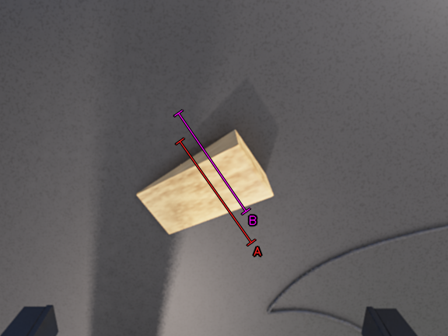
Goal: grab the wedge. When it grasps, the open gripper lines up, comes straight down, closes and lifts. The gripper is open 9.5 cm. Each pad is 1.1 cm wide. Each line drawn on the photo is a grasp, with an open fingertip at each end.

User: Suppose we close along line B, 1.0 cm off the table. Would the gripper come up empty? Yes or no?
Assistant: No
